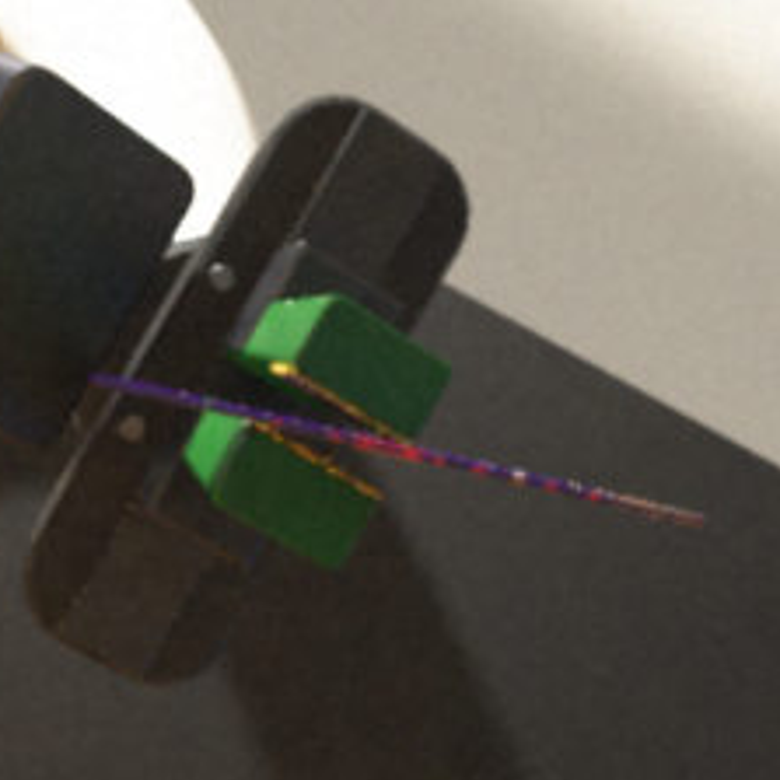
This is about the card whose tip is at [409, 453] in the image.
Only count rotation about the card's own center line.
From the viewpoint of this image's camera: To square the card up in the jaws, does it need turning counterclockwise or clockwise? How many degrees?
18° clockwise
